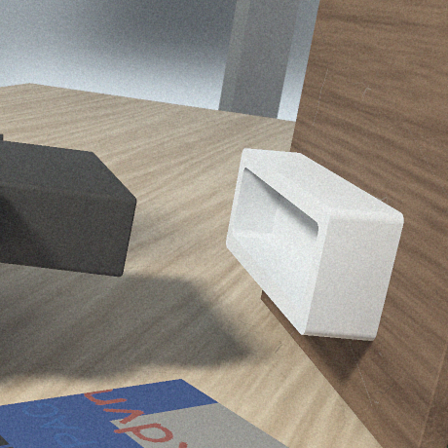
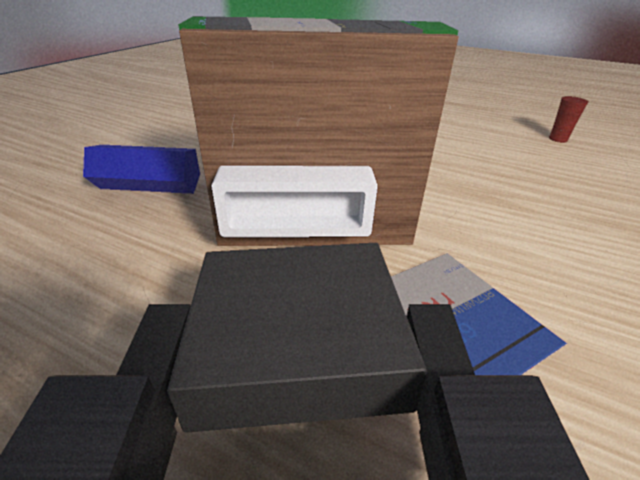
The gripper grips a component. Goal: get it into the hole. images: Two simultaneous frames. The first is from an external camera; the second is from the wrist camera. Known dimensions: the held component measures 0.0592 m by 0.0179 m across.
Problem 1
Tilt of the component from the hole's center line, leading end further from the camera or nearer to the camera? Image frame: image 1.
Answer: further
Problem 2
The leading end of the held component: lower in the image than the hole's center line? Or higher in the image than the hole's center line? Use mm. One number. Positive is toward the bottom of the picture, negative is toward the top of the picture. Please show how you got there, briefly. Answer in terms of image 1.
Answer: Leading end at (106, 207), hole at (269, 230)
Gap along the axis ≈ 40.1 mm
Pushed straight in, it lands at (271, 222)
Its miss has a component of 8.4 px toward the top of the picture
Scale that way ≈ 4.12 px/mm
Offset = 8.4 / 4.12 = 2.0 mm
=> -2.0
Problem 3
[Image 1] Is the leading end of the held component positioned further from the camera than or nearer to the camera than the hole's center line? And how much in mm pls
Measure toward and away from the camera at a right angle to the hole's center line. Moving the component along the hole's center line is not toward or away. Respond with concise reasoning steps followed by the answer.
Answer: Image 1: leading end at (106, 207), hole at (269, 230)
Image 2: leading end at (294, 266), hole at (295, 210)
Let g be the gap along the axis, d the offset away from image 1's camera, and s the offset downward in image 1
s ≈ -2.0 mm
In image 1 it looks 38.0 mm out along the axis: 0.95 g + 0.31 d = 38.0
In image 2 it looks -0.1 mm across the axis (right is positive): -0.96 d + 0.27 s = -0.1
Solving: g = 40.1 mm, d = -0.5 mm
=> nearer, 0.5 mm
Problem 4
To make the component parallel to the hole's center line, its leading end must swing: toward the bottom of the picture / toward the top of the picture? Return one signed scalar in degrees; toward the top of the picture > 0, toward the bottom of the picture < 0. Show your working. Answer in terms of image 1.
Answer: Leading end at (106, 207)
20 mm back along its center line: (25, 197)
If it were straight, that would be at (24, 200)
The difference has a component of 3.0 px toward the top of the picture
At about 4.12 px/mm, that's 3.0 / 4.12 = 0.7 mm
Its tail end leans asin(0.7 / 20) = 2° that way, so its leading end points toward the bottom of the picture
=> +2
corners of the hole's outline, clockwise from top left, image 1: (244, 166), (319, 224), (301, 310), (231, 234)
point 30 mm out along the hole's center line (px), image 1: (146, 219)
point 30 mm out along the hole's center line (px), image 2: (294, 253)
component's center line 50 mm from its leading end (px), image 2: (300, 393)
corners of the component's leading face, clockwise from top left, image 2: (204, 250), (378, 241), (374, 281), (213, 291)
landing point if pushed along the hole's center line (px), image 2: (295, 206)
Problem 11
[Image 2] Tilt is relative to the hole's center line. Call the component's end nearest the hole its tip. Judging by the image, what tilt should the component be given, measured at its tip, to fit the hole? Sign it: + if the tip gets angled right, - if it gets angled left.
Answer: 3°
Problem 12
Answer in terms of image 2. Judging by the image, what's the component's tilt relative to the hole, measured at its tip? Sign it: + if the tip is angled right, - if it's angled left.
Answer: -3°
